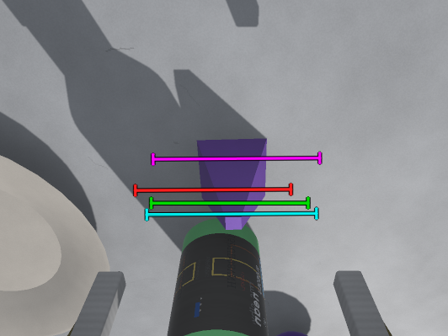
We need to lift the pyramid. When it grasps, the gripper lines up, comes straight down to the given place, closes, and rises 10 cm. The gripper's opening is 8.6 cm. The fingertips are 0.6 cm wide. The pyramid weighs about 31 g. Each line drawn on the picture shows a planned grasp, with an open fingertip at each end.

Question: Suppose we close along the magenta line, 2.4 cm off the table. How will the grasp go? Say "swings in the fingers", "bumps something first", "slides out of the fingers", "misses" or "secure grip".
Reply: misses
